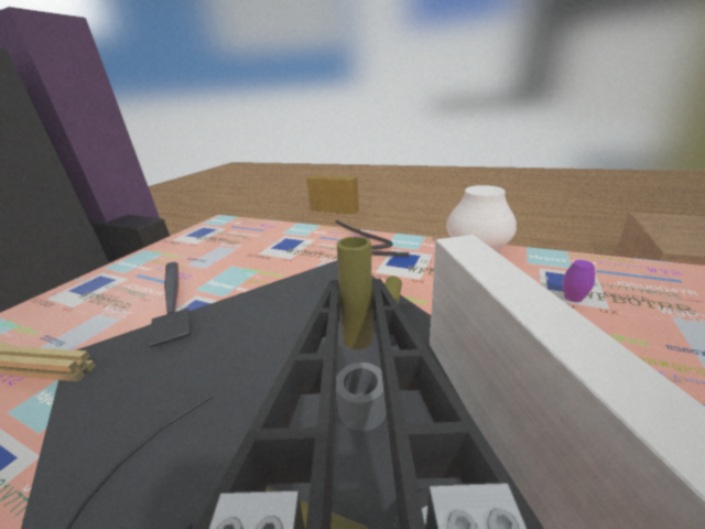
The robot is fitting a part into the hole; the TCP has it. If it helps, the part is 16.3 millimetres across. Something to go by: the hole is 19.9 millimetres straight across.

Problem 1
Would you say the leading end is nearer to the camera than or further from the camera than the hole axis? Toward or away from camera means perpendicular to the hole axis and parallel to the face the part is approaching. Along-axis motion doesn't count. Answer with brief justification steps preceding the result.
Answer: Leading end at [357, 339], hole at [360, 381]
Gap along the axis ≈ 28.1 mm
Pushed straight in, it lands at [360, 376]
Its miss has a component of 4.8 px further from the camera
Scale that way ≈ 1.36 px/mm
Offset = 4.8 / 1.36 = 3.5 mm
Answer: further
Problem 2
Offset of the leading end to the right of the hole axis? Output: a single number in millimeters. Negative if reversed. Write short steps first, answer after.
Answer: Leading end at [357, 339], hole at [360, 381]
Gap along the axis ≈ 28.1 mm
Pushed straight in, it lands at [360, 376]
Its miss has a component of 0.5 px to the right
Scale that way ≈ 1.72 px/mm
Offset = 0.5 / 1.72 = 0.3 mm
Answer: 0.3
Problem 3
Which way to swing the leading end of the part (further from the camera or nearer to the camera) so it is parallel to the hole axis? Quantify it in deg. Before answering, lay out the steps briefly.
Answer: If it were straight, the part would be seen about 49° from end-on
It's seen about 50° from end-on
Its upper end leans 50 - 49 = 1° further from the camera, so its leading end points nearer to the camera
Answer: 1° further
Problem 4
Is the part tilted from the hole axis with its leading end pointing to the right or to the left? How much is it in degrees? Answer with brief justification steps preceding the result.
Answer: Leading end at [357, 339]
50 mm back along its center line: [354, 256]
If it were straight, that would be at [351, 257]
The difference has a component of 3.2 px to the right
At about 2.12 px/mm, that's 3.2 / 2.12 = 1.5 mm
Its upper end leans asin(1.5 / 50) = 2° that way, so its leading end points to the left
Answer: 2° left
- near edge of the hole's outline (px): [361, 395]
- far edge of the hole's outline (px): [359, 368]
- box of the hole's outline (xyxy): [343, 368, 377, 395]
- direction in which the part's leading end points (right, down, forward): [0.04, 0.89, 0.45]
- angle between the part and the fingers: 90°
